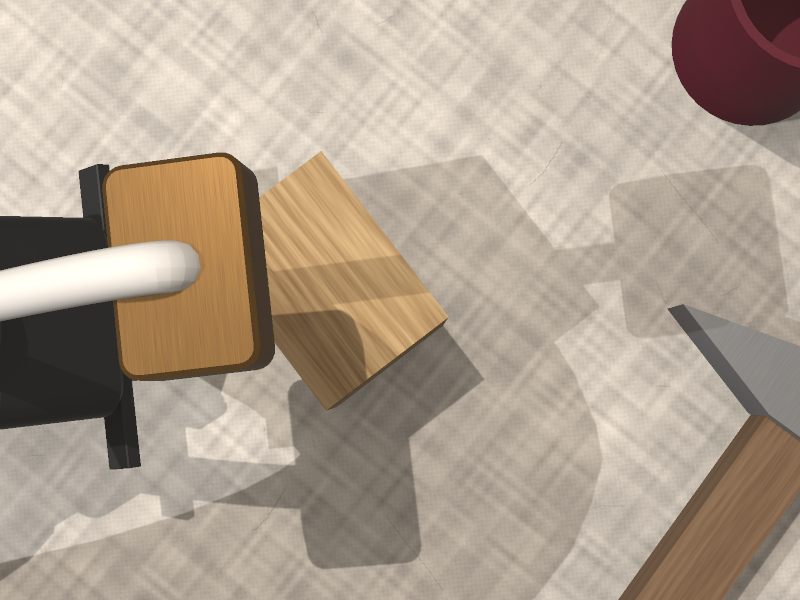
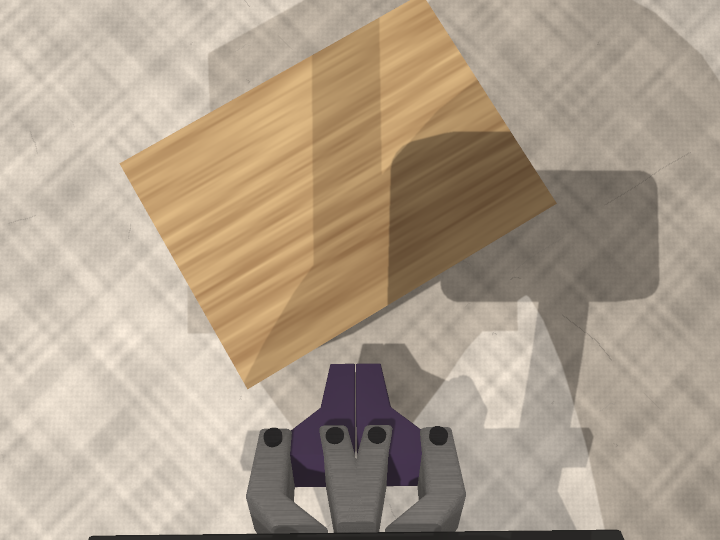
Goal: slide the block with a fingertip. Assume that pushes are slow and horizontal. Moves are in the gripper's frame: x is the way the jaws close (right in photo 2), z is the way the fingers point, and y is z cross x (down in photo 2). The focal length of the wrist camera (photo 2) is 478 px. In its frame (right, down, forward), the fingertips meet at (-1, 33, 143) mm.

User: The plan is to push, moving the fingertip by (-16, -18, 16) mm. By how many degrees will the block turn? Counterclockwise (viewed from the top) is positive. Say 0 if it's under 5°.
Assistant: -20

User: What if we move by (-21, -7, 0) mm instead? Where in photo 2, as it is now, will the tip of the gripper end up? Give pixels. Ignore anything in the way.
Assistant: (283, 365)

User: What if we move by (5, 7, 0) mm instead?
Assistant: (371, 395)
